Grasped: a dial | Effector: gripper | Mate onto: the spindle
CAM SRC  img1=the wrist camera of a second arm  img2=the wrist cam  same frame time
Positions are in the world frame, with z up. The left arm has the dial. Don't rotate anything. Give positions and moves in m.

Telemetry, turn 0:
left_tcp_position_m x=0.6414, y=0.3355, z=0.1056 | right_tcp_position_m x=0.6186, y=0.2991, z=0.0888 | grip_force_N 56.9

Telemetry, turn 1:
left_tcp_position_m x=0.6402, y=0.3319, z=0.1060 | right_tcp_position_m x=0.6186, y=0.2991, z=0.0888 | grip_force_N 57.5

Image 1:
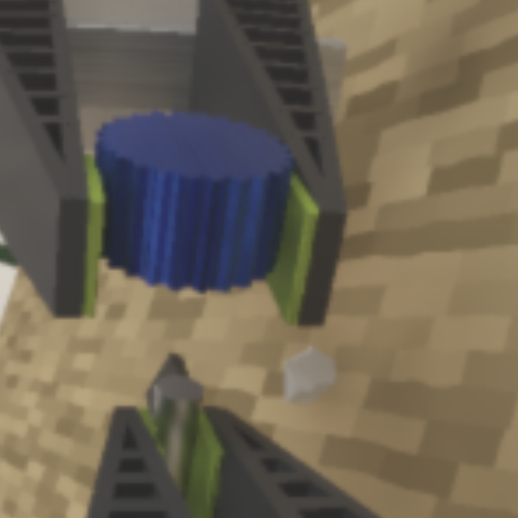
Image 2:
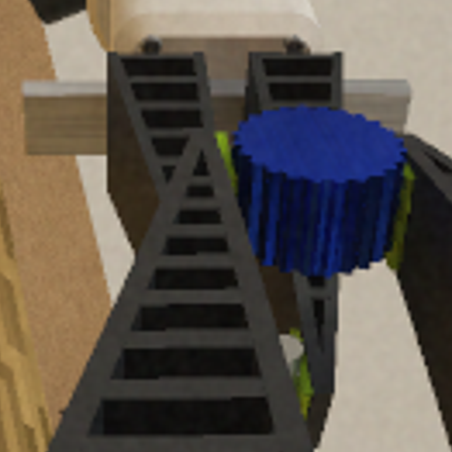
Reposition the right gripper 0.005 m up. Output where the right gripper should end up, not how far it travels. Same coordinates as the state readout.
x=0.6186, y=0.2991, z=0.0938
